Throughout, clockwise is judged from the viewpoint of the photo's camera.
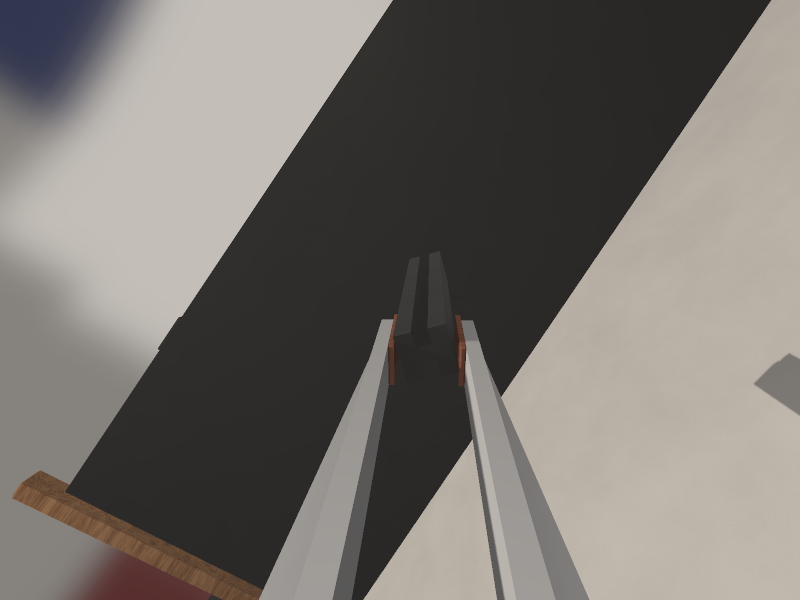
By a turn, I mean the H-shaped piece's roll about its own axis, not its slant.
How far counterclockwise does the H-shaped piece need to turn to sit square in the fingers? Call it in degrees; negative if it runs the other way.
-15.8
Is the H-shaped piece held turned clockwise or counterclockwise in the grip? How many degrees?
Counterclockwise, 15.8°
